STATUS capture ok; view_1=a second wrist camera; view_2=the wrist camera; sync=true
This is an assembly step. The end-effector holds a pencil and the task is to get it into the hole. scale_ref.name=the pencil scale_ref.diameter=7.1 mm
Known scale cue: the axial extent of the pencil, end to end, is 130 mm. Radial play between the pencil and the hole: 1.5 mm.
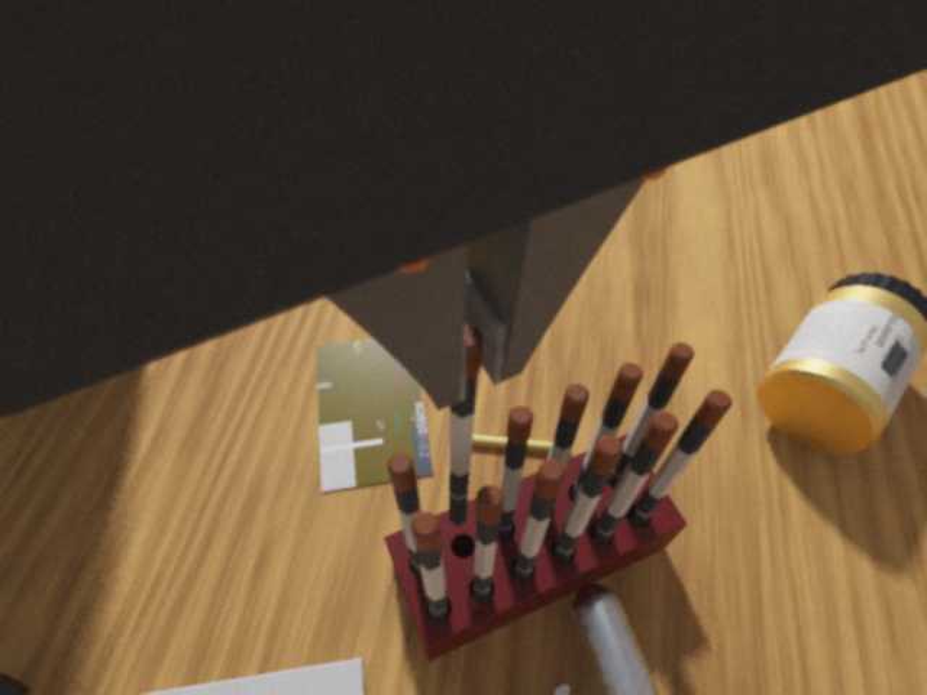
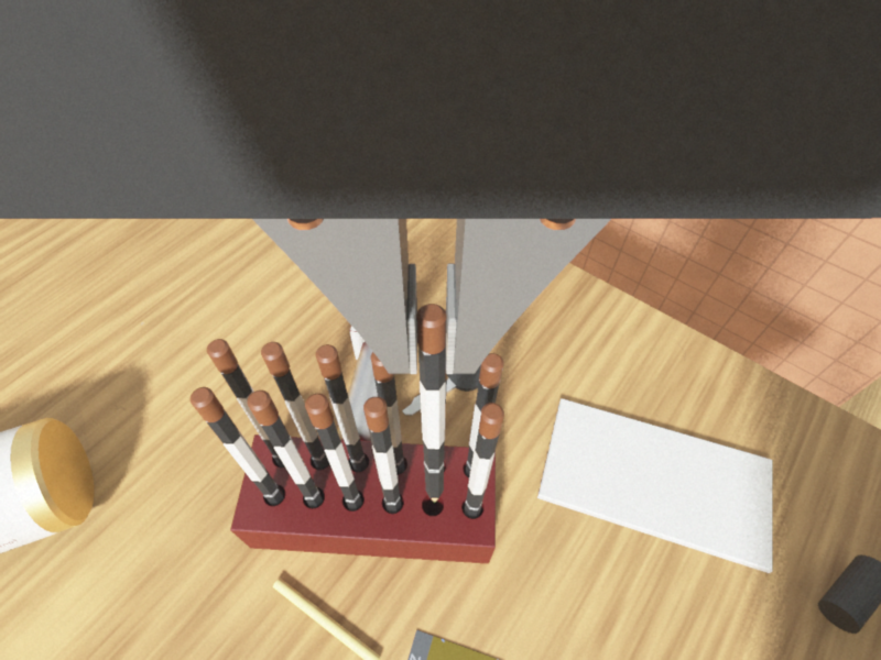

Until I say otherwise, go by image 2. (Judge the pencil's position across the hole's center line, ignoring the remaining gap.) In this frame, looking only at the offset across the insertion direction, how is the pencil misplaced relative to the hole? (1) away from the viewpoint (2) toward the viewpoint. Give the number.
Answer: 2
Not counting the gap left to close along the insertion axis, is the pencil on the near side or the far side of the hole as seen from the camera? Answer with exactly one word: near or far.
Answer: near
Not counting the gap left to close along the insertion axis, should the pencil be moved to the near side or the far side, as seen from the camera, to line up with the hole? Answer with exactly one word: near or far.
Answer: far
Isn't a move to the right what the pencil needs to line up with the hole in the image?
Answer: No
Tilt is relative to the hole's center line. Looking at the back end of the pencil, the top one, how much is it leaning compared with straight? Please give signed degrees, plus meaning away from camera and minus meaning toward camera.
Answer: +1.7°
